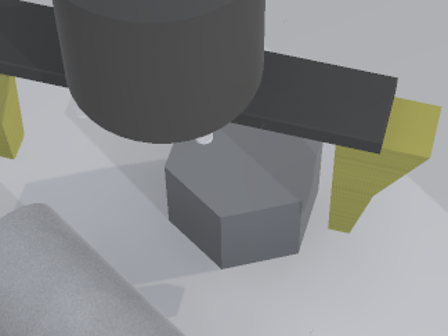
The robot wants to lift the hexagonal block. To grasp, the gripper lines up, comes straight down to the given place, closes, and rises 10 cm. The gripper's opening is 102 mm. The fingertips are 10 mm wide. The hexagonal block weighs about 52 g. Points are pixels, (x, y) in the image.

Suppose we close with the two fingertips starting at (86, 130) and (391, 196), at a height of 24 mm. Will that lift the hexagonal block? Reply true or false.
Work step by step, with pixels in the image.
Way in: clear.
The fingers overlap it by 9 mm from their tips.
Width at the pads: 44 mm
Once gripped, the pads press on it head-on.
Weight: about 52 g
Center of mass: (244, 178), 1 mm horizontally from the middle of where it's gripped
The pads can hold that.
Answer: true
